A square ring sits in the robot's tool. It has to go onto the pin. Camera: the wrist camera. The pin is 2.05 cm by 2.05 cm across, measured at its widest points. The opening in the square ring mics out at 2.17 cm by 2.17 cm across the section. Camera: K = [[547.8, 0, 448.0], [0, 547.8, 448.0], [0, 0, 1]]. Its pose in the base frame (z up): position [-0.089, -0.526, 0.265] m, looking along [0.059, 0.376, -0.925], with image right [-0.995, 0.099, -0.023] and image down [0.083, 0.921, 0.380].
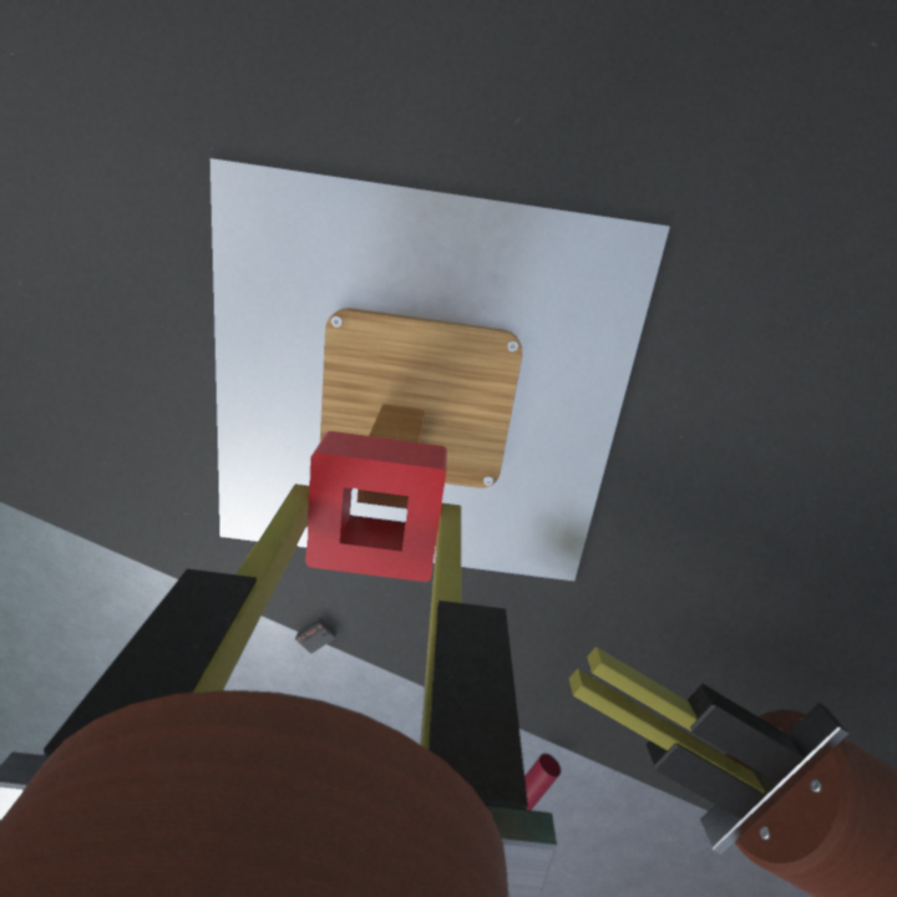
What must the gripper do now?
It's lined up and straight, so push it straight on.

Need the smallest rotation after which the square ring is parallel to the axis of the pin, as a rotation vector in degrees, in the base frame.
[0, 0, 0]

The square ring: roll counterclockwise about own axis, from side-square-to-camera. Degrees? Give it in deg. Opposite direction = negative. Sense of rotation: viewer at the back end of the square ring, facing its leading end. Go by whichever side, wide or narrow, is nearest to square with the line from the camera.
10

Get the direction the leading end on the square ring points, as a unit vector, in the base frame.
[0.00, 0.00, -1.00]
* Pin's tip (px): [384, 482]
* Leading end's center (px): [381, 492]
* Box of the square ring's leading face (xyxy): [319, 429, 448, 550]
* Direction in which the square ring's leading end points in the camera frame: [0.02, -0.38, 0.92]
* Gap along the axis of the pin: 0.90 cm
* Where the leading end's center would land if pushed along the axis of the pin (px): [384, 482]
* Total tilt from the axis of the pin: 0 degrees
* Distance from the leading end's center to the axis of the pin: 0.03 cm
